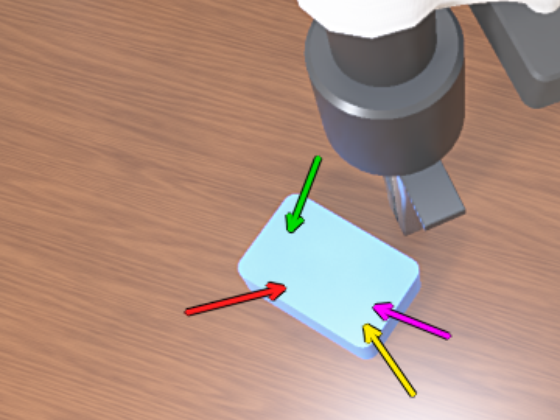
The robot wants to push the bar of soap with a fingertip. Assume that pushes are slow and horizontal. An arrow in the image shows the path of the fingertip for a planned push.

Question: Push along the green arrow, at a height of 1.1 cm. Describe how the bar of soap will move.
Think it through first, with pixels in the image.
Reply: The push goes from (318, 158) to (290, 229).
In the image, it goes mostly down.
The center of mass is at (331, 276).
The push's line passes left of the center of mass.
Pushing down, left of the center of mass, turns it counterclockwise.
Answer: It slides, and turns counterclockwise by about 25° (seen from above).
